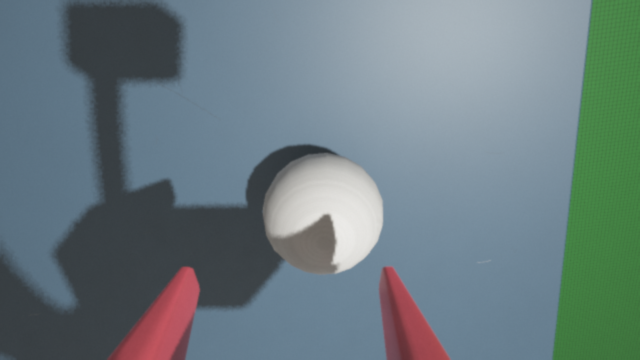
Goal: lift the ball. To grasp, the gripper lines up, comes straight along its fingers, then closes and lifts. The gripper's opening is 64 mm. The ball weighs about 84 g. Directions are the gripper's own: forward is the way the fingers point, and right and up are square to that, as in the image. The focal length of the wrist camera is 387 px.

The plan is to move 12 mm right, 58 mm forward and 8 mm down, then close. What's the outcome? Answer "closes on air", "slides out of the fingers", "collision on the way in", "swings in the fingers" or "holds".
slides out of the fingers

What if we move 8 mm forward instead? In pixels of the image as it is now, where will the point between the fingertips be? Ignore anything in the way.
(289, 259)

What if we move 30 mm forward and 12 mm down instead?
(293, 234)

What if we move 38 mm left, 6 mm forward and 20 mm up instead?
(168, 226)

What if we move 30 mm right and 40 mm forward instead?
(365, 198)

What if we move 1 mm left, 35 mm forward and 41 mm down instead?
(294, 266)

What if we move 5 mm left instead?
(273, 277)

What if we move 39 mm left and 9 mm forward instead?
(183, 257)

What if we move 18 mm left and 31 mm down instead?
(247, 322)
